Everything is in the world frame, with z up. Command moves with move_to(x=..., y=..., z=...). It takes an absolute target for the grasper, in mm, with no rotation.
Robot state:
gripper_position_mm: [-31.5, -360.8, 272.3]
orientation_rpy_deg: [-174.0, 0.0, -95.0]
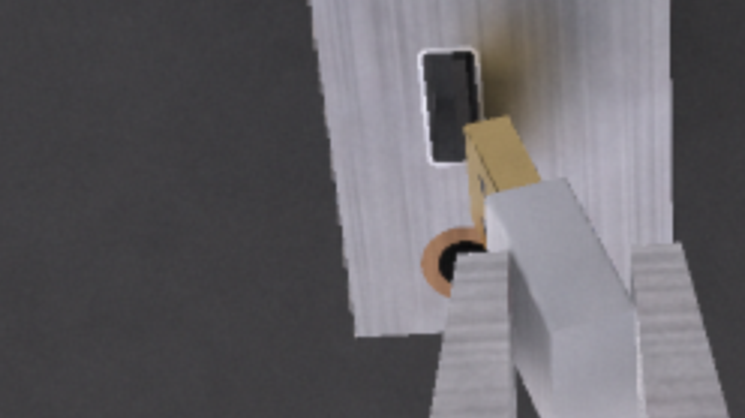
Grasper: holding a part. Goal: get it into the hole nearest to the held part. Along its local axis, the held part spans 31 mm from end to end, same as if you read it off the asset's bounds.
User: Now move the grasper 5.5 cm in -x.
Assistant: move_to(x=-86.5, y=-360.8, z=272.3)
